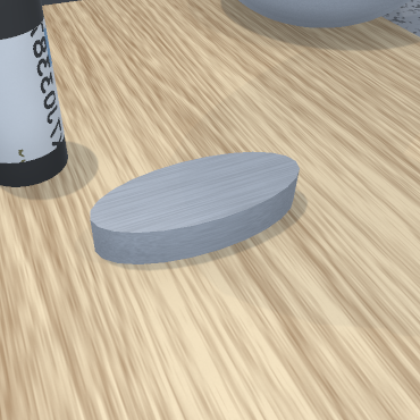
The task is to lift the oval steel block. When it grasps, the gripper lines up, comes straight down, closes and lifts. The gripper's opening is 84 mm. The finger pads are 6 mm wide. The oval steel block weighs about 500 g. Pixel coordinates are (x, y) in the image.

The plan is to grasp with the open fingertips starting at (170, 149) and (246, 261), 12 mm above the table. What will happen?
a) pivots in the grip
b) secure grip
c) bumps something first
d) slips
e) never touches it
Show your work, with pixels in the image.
Way in: clear.
The fingers overlap it by 7 mm from their tips.
Width at the pads: 42 mm
Once gripped, the pads press on it head-on.
Weight: about 500 g
Center of mass: (199, 204), 3 mm horizontally from the middle of where it's gripped
The pads can hold that.
Answer: b
